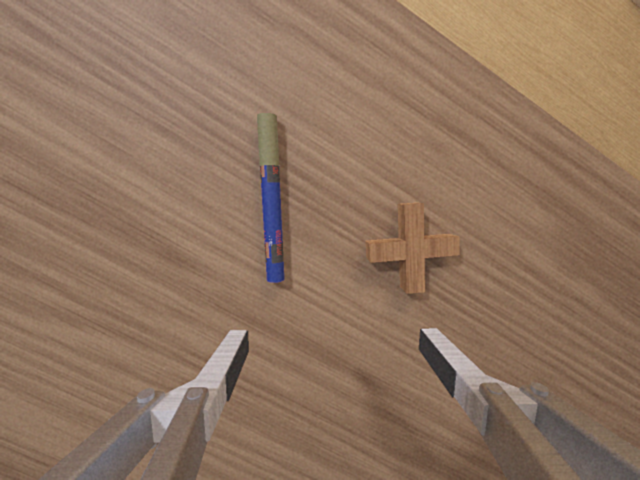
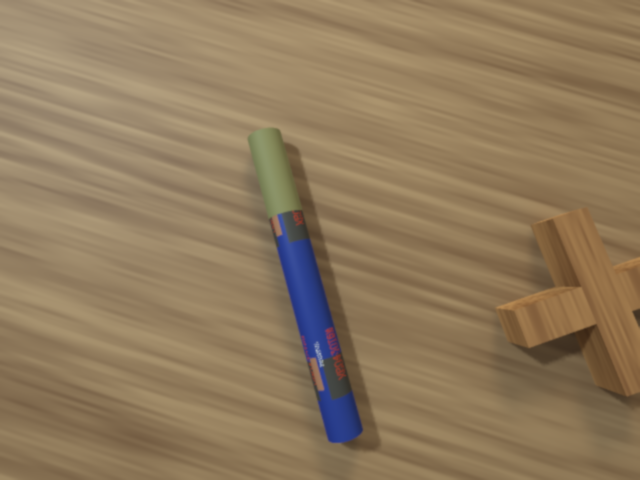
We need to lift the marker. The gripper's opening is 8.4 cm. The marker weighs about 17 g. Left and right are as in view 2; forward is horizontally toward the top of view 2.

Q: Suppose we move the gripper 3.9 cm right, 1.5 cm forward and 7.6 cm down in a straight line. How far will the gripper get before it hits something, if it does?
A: All the way
